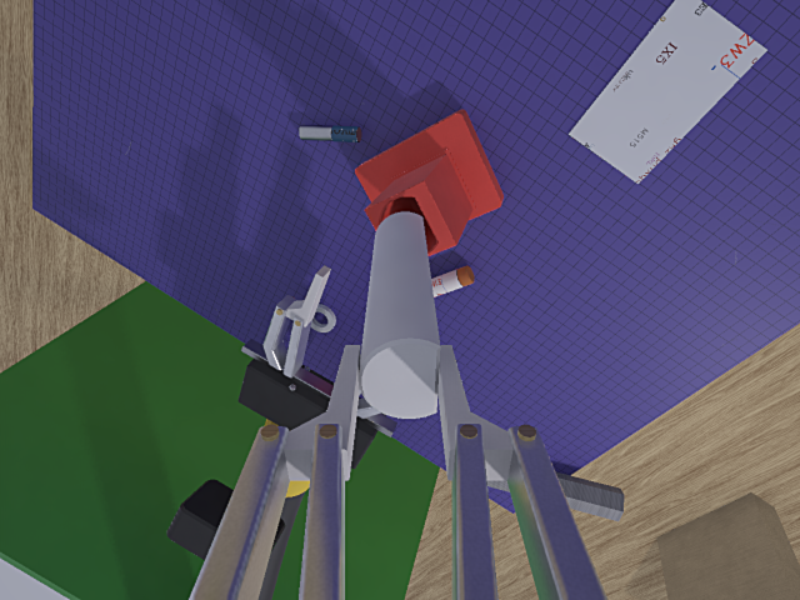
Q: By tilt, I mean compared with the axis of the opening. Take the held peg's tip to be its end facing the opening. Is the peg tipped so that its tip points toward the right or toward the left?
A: Its tip points toward the left.
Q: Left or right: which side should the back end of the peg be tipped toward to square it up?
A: Left
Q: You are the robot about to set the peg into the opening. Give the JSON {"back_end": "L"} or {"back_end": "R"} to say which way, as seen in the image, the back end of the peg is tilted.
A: {"back_end": "R"}
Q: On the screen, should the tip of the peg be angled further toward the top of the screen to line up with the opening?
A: Yes
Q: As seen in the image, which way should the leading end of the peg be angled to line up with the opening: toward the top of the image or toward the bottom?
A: top
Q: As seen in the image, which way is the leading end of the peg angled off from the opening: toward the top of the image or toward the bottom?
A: bottom
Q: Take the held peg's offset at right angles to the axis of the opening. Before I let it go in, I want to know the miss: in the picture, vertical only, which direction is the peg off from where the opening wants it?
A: Down
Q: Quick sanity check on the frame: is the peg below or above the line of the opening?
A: Below
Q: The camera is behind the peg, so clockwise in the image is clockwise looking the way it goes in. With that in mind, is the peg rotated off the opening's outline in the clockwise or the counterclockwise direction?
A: It's rotated off in the clockwise direction.
